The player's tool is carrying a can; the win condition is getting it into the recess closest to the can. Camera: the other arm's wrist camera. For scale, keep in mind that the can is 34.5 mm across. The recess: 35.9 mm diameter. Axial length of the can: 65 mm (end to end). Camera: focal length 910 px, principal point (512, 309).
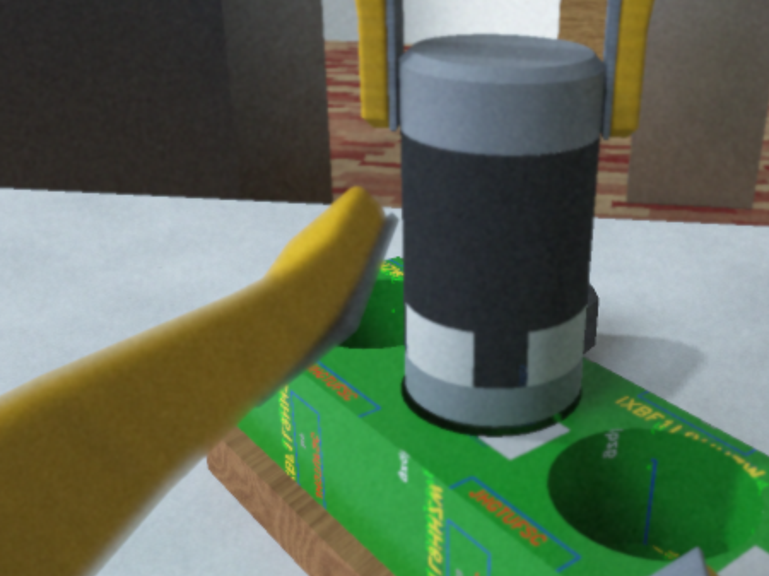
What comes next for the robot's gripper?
It's lined up and straight, so guide it straight in.
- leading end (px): (493, 386)
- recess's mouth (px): (491, 386)
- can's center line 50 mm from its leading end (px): (500, 138)
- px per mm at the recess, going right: 5.1
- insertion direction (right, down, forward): [-0.03, 0.90, 0.44]
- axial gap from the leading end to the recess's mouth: 0.2 mm
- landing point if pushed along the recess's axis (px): (493, 386)
